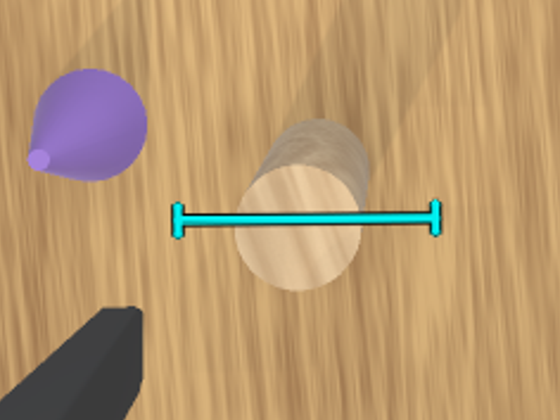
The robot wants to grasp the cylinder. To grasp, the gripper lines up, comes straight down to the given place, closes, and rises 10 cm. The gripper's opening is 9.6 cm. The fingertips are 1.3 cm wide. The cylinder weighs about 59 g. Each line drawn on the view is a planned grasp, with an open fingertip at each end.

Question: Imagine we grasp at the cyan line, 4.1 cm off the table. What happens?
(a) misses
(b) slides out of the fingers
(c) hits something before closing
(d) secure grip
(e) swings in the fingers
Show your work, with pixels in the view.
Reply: Open fingertips: [177, 220] and [435, 217]
Way in: clear.
The fingers overlap it by 2.6 cm from their tips.
Width at the pads: 4.2 cm
Once gripped, the pads press on it about 5° from head-on.
Weight: about 59 g
Center of mass: [308, 196], 0.6 cm horizontally from the middle of where it's gripped
The pads can hold that.
Answer: d
